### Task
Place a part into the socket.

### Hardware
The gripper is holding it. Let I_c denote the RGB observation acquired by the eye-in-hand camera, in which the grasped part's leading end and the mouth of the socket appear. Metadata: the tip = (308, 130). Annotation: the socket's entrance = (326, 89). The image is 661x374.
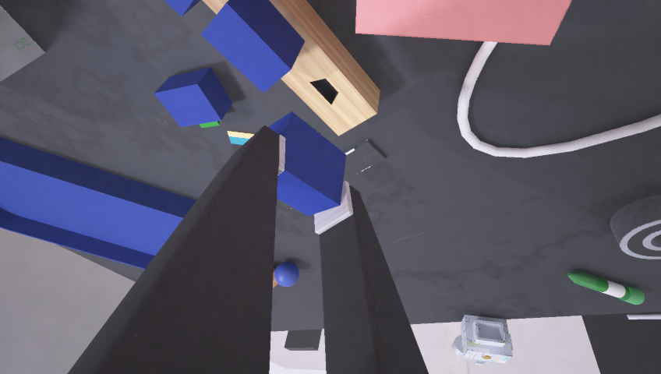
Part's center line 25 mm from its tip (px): (296, 187)
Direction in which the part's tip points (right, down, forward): [0.12, -0.84, 0.52]
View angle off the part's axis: 49.3°

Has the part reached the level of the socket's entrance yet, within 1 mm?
No
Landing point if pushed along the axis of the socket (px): (323, 86)

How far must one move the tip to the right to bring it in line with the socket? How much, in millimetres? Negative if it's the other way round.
1.6

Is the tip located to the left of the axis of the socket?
Yes

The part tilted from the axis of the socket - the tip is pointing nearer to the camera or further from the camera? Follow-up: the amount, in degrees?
Nearer, 7.4°

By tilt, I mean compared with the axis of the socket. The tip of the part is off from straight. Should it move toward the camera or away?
away

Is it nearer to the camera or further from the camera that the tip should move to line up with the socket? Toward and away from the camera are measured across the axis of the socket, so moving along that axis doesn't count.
Further

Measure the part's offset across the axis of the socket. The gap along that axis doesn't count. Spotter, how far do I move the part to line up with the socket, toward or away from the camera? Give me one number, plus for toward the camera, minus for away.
-1.0 mm

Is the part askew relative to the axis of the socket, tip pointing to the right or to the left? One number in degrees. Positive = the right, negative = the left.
-5.4

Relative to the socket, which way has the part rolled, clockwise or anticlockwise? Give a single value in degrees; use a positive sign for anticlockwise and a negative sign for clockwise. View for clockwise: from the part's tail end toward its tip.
-0.7
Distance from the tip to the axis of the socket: 1.9 mm
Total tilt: 9.2°
